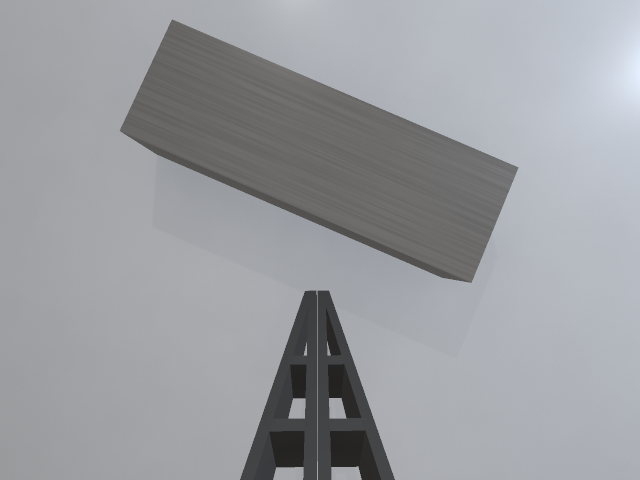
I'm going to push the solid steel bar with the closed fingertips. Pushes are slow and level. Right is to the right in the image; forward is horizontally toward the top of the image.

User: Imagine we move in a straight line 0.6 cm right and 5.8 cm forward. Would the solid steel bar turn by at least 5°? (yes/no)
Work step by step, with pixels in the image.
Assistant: The push goes from (317, 303) to (333, 148).
In the image, it goes mostly up.
The center of mass is at (319, 160).
The push's line passes right of the center of mass.
Pushing up, right of the center of mass, turns it counterclockwise.
Answer: yes

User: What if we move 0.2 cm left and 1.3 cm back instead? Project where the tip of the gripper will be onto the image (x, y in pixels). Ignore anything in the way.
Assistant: (311, 339)
